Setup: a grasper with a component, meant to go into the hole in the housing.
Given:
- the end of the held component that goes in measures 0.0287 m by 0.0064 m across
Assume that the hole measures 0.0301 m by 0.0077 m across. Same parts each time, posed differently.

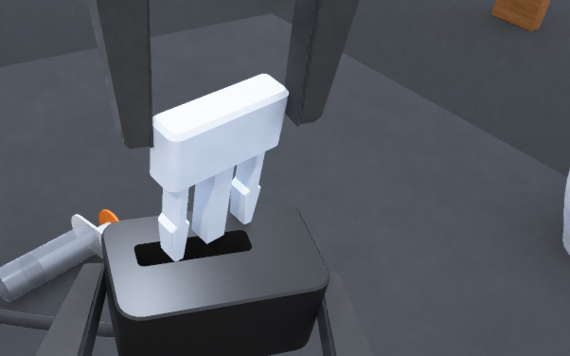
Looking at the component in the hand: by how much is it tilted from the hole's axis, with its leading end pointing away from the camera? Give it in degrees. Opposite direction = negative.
1

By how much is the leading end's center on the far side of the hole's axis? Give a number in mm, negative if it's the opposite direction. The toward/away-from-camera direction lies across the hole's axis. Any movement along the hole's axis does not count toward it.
4.7

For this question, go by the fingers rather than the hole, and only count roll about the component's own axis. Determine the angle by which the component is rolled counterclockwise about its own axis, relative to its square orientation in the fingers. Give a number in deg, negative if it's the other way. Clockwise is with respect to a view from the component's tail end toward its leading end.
19

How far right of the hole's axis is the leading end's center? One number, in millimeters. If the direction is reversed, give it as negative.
3.2
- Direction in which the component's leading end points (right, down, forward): [-0.11, 0.62, 0.78]

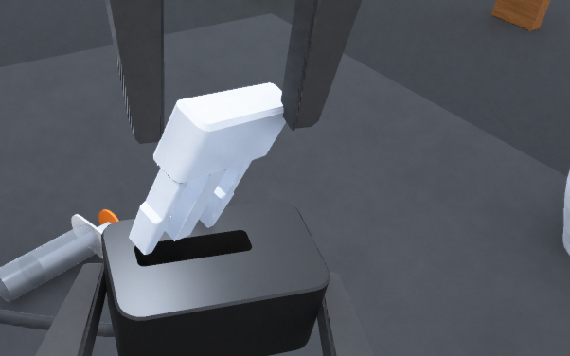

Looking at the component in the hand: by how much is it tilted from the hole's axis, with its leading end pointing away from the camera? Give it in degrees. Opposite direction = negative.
-2

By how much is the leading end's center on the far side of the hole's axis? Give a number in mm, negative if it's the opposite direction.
1.7

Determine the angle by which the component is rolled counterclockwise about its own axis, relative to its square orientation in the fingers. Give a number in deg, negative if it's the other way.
29

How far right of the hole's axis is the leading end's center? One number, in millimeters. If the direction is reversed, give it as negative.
-5.4
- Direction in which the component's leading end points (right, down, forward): [-0.42, 0.61, 0.67]

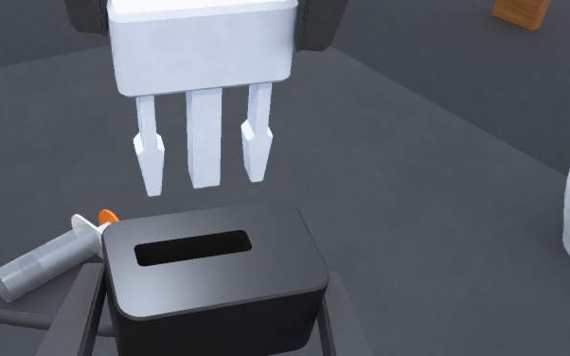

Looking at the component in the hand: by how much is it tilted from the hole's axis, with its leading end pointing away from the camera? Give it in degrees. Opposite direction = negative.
0

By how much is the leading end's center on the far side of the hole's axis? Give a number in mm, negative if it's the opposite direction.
-2.6

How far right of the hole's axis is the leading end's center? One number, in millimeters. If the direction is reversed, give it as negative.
1.2
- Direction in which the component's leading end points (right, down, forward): [-0.03, 0.65, 0.76]

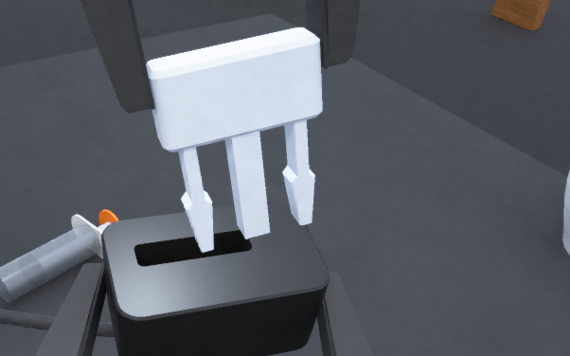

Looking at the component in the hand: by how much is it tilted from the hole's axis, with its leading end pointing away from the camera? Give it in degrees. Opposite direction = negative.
-11

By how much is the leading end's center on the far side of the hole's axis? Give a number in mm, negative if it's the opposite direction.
-9.2

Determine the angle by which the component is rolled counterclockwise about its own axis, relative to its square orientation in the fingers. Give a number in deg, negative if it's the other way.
0

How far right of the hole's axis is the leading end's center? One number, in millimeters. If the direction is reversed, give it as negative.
13.7
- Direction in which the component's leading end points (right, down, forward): [0.13, 0.78, 0.61]

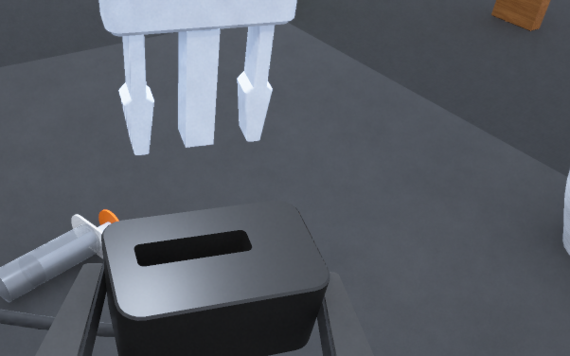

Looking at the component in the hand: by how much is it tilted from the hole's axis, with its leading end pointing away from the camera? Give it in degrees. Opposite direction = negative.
0

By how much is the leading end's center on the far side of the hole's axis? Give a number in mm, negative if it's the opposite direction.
-5.3

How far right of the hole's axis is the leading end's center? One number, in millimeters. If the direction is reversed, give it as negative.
-1.3
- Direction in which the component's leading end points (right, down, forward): [-0.07, 0.64, 0.76]

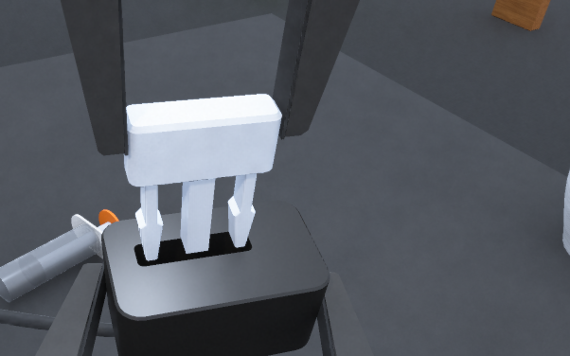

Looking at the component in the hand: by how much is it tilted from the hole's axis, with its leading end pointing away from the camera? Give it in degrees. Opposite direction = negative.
0

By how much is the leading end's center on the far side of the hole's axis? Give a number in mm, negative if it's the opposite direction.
0.0

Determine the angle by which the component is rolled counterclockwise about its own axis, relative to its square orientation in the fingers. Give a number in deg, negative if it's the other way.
0

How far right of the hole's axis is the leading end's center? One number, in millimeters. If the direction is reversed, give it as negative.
0.0
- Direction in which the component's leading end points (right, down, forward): [-0.09, 0.64, 0.76]

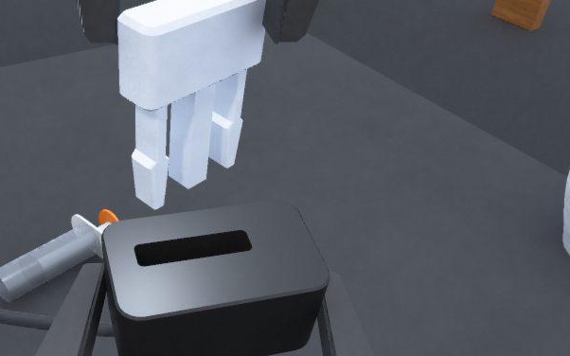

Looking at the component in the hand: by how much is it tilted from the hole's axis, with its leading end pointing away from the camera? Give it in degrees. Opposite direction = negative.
-3

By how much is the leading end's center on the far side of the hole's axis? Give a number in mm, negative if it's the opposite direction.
-0.1

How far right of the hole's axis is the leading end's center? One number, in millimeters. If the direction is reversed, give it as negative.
-2.6
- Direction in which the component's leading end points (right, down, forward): [-0.11, 0.68, 0.73]

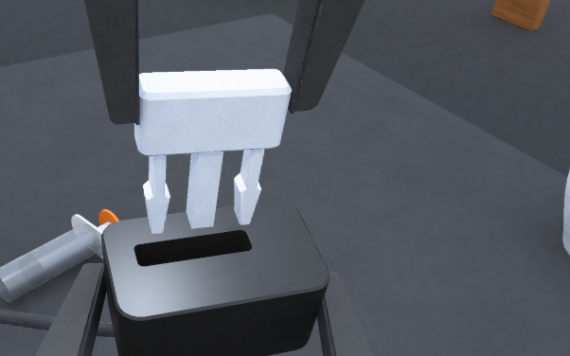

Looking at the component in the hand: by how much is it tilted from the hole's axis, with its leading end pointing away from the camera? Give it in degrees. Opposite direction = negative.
-1

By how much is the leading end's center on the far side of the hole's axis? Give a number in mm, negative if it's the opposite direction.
5.9

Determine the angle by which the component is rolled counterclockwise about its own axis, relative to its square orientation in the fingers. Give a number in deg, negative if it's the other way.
0

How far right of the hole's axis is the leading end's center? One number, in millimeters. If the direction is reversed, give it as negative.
0.9
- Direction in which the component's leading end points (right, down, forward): [-0.12, 0.65, 0.75]
